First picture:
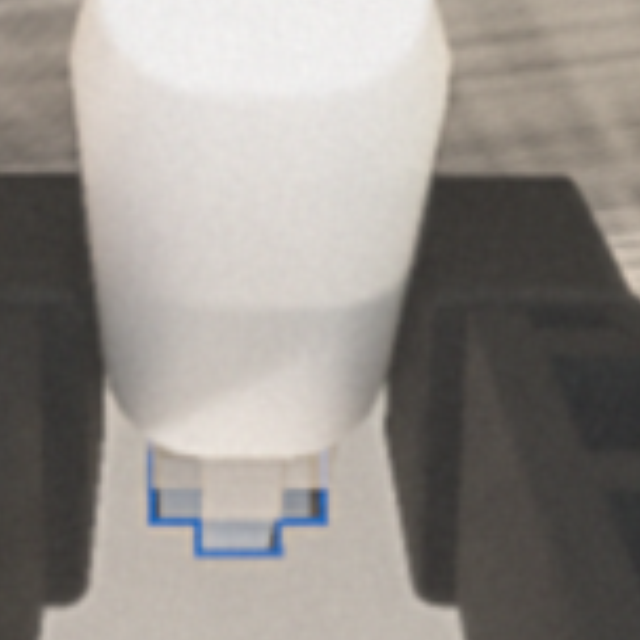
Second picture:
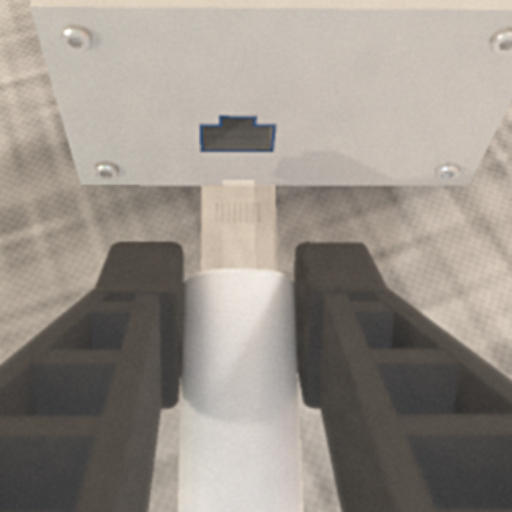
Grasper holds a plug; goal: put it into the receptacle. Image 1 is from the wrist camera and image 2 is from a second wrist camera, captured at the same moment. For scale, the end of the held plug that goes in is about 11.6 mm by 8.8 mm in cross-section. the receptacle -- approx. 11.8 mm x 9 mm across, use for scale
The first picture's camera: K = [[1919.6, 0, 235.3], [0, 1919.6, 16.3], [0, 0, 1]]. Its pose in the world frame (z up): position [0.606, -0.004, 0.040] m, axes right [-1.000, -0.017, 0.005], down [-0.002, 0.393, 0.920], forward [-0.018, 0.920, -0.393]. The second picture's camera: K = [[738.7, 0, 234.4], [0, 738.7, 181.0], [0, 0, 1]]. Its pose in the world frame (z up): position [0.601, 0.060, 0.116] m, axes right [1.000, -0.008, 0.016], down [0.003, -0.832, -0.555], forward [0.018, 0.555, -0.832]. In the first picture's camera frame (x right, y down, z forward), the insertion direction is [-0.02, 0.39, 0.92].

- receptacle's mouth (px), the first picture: (237, 469)
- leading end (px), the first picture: (240, 440)
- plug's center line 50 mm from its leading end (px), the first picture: (261, 46)
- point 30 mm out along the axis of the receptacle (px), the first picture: (247, 377)
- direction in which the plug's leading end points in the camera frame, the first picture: [-0.02, 0.54, 0.84]
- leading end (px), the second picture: (238, 192)
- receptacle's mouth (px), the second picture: (237, 138)
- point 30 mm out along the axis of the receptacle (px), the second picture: (239, 299)
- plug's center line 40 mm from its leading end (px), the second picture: (240, 453)
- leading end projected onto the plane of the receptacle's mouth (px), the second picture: (237, 138)
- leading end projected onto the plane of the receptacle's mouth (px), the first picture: (237, 469)
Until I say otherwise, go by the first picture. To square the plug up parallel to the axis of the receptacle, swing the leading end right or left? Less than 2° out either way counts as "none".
none
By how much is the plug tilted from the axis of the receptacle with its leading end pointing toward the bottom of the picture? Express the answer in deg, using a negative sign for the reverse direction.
9
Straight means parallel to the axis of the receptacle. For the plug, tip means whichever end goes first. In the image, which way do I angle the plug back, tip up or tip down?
Tip up
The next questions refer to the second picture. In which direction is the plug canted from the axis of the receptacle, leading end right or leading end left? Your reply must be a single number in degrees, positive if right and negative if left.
0
